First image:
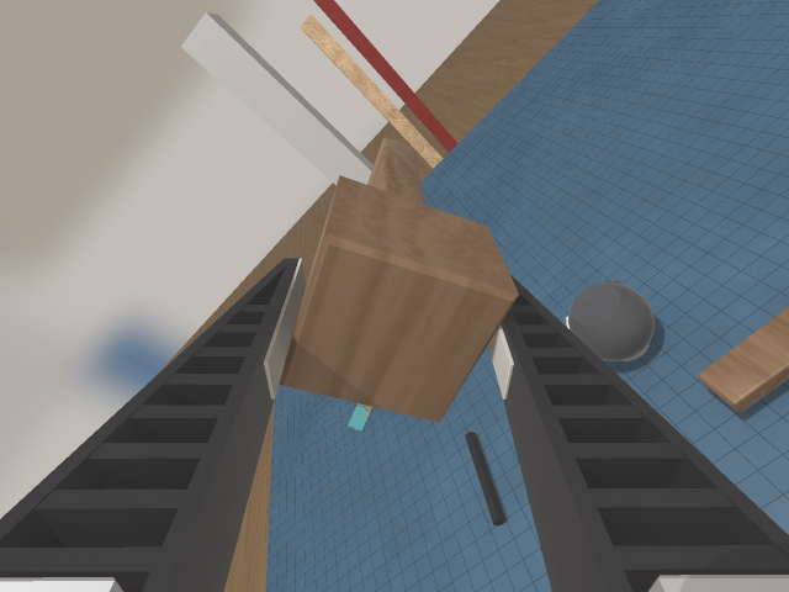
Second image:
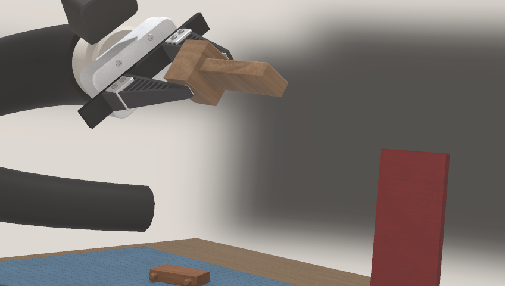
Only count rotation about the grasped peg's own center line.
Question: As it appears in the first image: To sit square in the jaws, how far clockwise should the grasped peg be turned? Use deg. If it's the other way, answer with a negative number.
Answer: -20
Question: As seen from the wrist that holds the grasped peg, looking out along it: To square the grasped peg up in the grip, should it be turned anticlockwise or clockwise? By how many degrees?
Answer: Anticlockwise, 20°
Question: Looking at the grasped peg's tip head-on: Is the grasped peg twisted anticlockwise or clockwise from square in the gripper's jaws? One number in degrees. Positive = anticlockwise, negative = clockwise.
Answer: 20
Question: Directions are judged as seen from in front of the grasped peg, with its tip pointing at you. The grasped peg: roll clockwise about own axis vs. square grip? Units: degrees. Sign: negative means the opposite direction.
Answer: -20
